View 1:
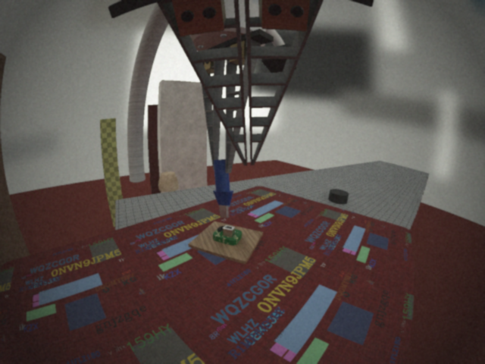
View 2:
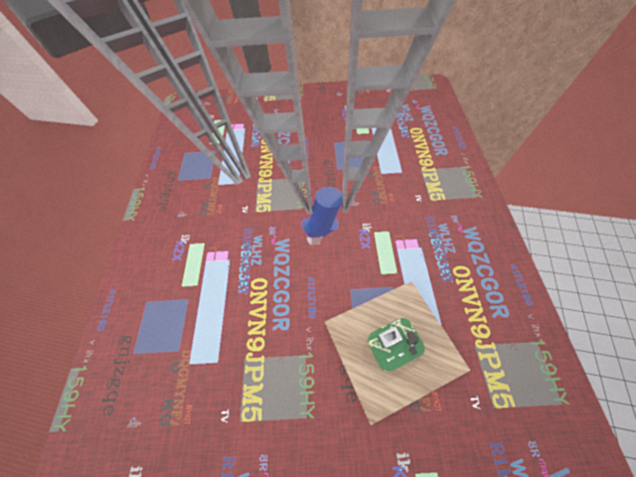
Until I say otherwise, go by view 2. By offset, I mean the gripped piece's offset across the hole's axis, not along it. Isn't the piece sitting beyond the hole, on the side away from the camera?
Yes

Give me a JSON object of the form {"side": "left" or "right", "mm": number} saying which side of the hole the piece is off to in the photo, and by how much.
{"side": "left", "mm": 73}

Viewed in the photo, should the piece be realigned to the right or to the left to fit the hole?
Right

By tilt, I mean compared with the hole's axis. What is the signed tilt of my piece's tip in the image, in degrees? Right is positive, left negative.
-12°

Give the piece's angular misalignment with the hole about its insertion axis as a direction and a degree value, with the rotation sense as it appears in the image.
clockwise 15 deg

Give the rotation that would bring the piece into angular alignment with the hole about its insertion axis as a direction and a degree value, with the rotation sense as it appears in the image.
anticlockwise 15 deg

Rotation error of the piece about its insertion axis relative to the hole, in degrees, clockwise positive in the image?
+15
